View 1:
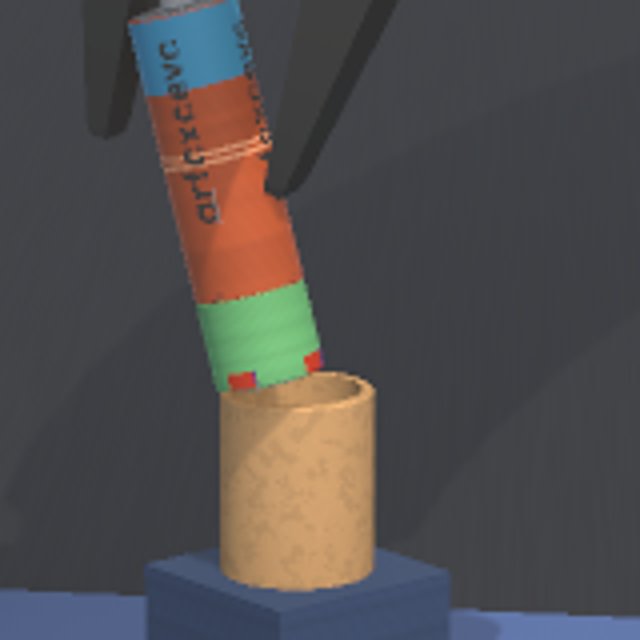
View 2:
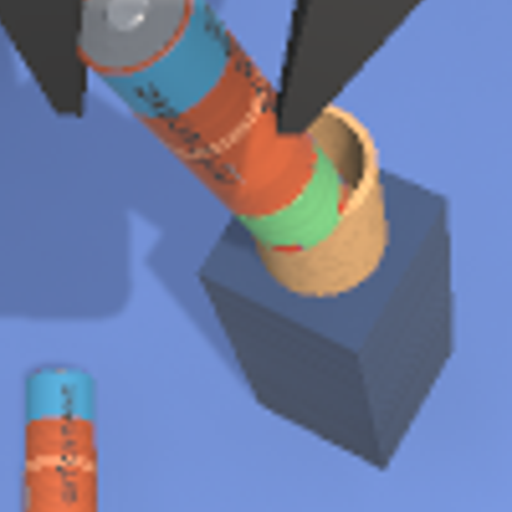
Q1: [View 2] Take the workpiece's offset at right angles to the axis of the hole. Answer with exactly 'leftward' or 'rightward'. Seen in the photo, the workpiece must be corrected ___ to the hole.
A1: rightward
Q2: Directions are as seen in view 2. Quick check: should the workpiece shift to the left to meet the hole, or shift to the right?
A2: It should shift to the right.
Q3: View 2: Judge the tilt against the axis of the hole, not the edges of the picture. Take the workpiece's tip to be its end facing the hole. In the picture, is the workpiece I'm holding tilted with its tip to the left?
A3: No
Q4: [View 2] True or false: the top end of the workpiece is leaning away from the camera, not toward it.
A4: True
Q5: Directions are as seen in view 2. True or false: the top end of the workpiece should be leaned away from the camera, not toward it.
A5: False
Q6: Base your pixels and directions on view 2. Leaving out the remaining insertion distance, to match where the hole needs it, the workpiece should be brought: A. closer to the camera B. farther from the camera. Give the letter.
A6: B
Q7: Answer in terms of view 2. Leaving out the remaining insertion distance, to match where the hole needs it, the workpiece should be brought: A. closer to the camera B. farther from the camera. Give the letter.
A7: B
